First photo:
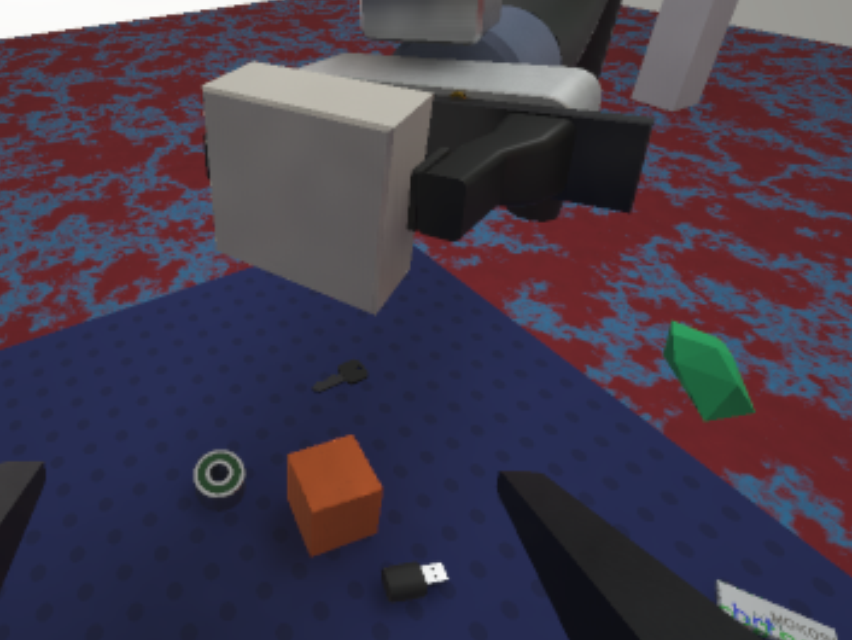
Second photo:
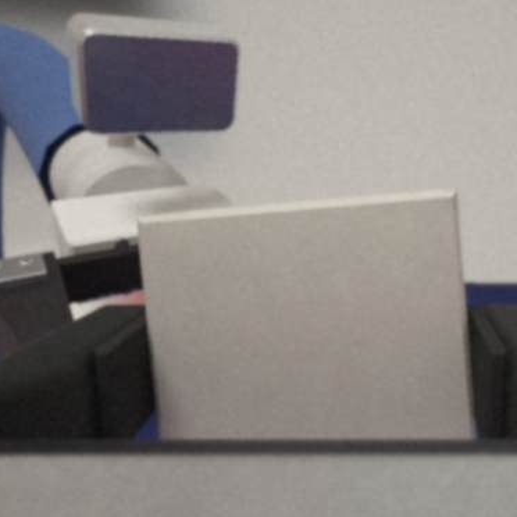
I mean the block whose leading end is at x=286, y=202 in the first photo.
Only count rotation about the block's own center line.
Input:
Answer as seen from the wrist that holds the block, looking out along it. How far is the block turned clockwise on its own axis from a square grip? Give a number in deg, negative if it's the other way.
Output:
-5

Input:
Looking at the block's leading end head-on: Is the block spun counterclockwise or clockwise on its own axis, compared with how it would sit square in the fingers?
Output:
Clockwise

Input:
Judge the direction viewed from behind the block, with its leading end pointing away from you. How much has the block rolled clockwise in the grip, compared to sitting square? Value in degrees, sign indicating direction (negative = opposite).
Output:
-5

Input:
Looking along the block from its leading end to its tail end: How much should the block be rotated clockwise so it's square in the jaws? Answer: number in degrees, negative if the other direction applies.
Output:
-5
